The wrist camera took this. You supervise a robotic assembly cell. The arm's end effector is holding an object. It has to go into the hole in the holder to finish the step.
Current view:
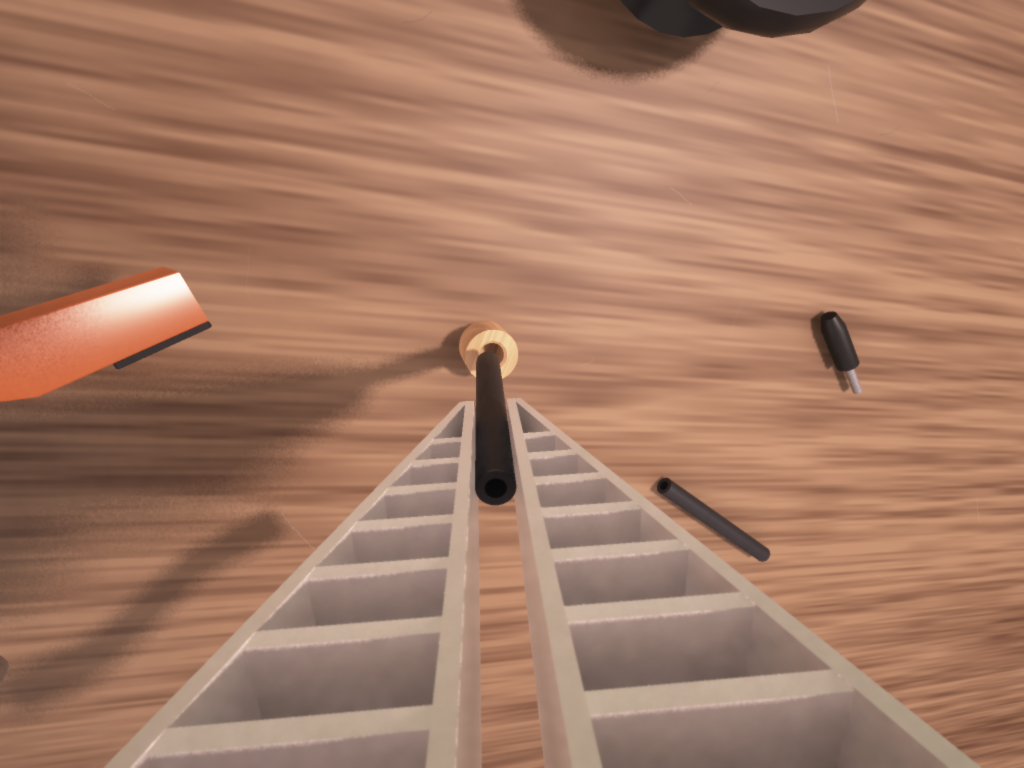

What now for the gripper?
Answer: Swing the object's tail end 11° right, pivoting on its tip. Move the object 0.003 m right. Then slide it straight in.

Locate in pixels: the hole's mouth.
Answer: [492, 356]

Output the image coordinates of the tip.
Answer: [488, 362]

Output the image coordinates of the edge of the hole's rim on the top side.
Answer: [491, 343]

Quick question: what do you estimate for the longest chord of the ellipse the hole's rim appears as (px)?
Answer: 26 px

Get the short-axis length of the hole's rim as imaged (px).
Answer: 24 px

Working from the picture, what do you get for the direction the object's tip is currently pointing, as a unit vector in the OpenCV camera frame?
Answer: [-0.06, -0.34, 0.94]

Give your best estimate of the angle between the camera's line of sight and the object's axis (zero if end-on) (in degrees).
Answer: 17°

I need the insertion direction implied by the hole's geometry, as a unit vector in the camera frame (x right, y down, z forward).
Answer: [-0.25, -0.34, 0.91]

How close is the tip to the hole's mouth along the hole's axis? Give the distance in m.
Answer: 0.008 m

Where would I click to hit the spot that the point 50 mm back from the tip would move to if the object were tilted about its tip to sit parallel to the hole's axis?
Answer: [528, 421]

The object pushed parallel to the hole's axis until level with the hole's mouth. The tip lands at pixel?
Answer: [483, 355]

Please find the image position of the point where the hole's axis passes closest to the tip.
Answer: [497, 362]
